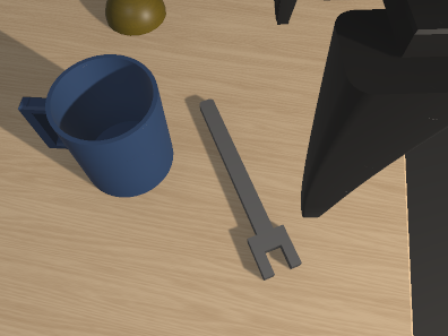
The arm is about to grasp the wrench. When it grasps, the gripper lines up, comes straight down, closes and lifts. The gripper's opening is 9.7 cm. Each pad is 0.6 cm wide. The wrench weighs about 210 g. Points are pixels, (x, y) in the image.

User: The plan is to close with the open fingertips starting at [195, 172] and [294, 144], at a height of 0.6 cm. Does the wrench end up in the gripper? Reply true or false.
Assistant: true
